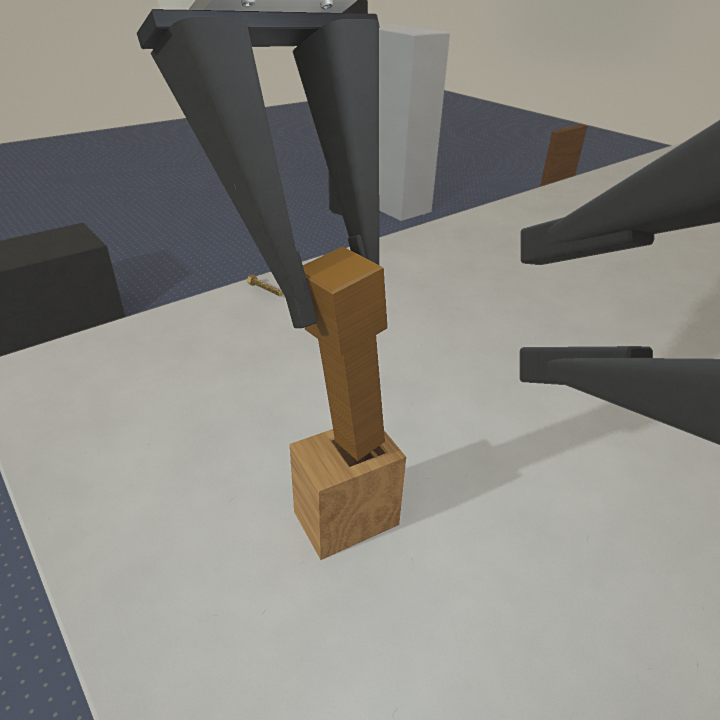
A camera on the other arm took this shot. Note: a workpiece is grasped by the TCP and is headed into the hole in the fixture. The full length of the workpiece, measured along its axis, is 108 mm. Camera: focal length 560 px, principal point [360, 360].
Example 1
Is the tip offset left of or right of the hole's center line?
right
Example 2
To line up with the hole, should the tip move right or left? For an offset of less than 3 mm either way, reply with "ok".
ok
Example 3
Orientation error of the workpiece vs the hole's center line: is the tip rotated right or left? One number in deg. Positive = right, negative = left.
6.2
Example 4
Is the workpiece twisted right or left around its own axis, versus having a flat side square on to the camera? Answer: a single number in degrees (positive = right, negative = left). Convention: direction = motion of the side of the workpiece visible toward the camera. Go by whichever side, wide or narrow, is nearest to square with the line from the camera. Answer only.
34.6
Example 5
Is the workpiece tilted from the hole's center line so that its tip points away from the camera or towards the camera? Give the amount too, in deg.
3.8° away
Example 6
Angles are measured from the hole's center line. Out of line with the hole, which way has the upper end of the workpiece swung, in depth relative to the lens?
Toward the lens
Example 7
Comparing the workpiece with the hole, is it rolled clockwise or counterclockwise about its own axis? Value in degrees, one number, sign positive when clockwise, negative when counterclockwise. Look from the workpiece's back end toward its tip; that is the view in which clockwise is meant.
-11.3
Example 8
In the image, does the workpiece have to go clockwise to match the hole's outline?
Yes.
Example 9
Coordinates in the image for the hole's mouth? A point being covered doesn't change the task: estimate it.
[358, 445]
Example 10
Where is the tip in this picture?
[359, 441]
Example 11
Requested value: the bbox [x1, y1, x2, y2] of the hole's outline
[331, 427, 385, 465]
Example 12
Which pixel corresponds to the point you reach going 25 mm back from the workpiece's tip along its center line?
[355, 408]
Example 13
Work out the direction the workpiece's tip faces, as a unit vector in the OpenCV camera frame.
[0.08, 0.77, 0.64]
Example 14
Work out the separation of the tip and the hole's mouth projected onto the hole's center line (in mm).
3.5
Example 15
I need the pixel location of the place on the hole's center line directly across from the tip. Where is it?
[358, 440]
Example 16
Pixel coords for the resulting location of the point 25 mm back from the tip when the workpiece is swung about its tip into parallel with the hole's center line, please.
[361, 406]
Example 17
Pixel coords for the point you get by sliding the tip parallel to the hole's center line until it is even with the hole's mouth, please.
[359, 446]
